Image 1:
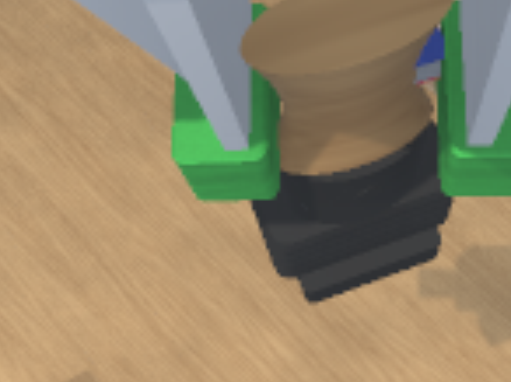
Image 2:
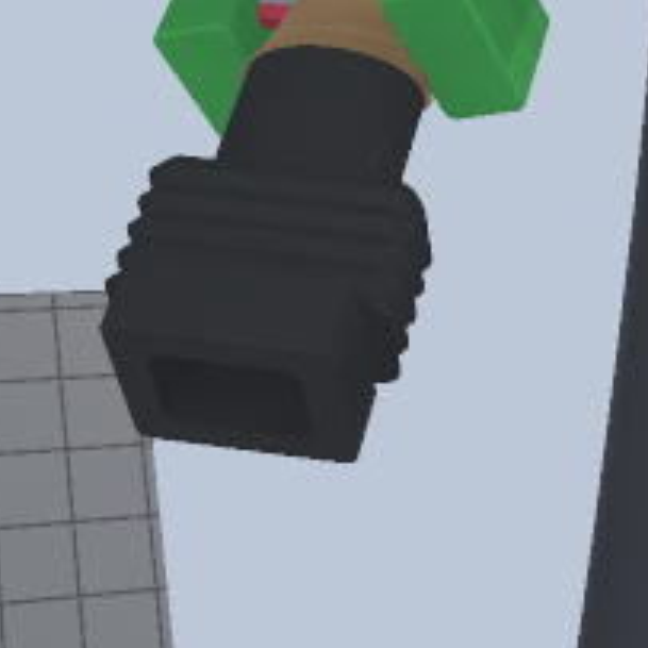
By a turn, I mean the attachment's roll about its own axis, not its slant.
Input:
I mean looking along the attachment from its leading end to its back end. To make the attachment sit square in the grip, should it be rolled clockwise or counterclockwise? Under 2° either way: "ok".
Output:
Counterclockwise
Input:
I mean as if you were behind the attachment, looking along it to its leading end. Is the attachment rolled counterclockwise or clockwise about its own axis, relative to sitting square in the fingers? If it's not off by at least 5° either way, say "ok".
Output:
Counterclockwise
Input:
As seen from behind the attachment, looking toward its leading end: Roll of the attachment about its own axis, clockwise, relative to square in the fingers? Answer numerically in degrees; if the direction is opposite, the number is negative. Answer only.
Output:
-20
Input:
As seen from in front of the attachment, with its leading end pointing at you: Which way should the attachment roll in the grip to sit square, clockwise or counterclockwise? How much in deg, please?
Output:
20° counterclockwise
